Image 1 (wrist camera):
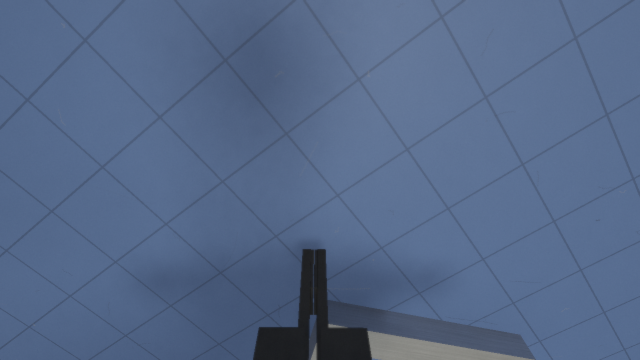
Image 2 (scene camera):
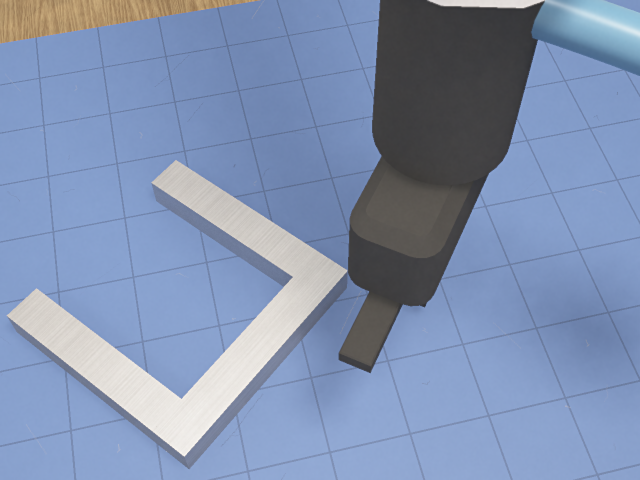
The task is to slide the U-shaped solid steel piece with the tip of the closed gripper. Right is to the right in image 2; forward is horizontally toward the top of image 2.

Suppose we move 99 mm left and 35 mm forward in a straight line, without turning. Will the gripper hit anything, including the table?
Yes
